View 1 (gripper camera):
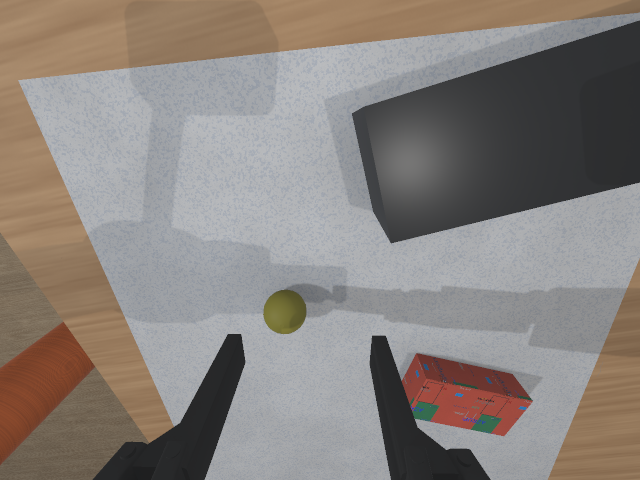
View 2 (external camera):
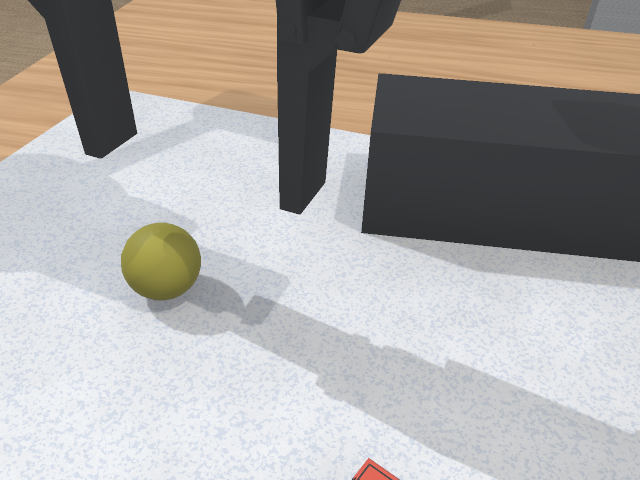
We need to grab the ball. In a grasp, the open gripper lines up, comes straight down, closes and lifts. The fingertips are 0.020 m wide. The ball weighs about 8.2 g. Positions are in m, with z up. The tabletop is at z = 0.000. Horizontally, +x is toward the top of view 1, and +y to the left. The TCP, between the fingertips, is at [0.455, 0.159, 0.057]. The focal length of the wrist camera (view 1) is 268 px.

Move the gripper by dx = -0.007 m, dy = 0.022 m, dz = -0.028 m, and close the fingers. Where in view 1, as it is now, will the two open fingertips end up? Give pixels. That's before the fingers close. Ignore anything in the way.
[223, 322] and [329, 323]

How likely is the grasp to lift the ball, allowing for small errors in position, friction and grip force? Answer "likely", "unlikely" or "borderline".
unlikely

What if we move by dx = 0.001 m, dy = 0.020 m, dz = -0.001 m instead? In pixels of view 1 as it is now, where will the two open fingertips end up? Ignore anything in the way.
[206, 345] and [332, 347]

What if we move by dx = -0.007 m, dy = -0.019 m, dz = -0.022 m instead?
[285, 331] and [396, 332]
